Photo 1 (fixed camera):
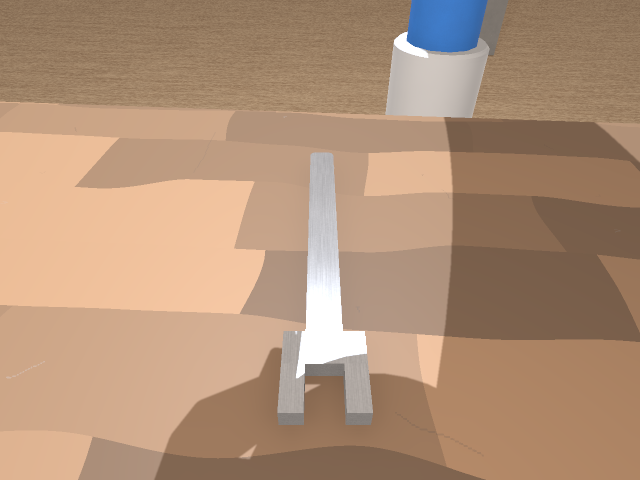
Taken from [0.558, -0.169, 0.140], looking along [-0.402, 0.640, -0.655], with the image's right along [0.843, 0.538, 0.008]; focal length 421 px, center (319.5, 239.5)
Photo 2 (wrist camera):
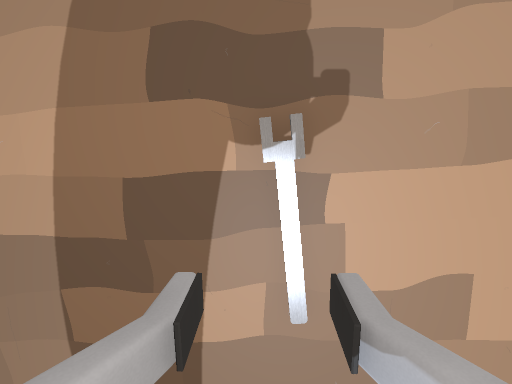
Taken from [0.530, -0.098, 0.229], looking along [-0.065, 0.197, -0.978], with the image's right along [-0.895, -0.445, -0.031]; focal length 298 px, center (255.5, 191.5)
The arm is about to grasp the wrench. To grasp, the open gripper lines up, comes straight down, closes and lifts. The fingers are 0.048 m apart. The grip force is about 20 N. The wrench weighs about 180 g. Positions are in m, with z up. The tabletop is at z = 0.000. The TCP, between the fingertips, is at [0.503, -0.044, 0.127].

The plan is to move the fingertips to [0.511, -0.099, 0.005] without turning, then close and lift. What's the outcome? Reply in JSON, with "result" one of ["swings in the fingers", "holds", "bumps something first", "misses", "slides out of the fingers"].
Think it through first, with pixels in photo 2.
Open fingertips: [256, 140] and [322, 139]
Their height above the table: 0.005 m
Way in: clear.
The fingers overlap it by 0.003 m from their tips.
Width at the pads: 0.031 m
Once gripped, the pads press on it head-on.
Weight: about 180 g
Center of mass: [289, 216], 0.058 m horizontally from the middle of where it's gripped
The pads can hold that.
Answer: {"result": "holds"}

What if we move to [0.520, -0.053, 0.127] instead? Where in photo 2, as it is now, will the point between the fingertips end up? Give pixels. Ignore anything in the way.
[234, 252]

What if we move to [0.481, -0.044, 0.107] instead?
[309, 288]
